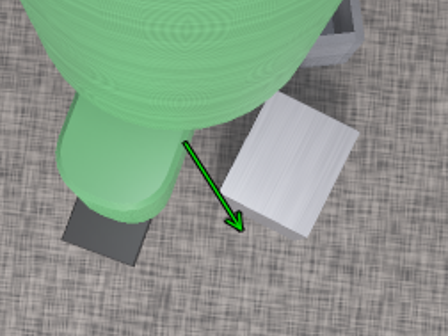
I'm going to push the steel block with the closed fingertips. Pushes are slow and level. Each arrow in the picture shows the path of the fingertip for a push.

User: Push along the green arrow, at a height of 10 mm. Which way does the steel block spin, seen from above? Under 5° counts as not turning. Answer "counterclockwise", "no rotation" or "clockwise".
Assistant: counterclockwise
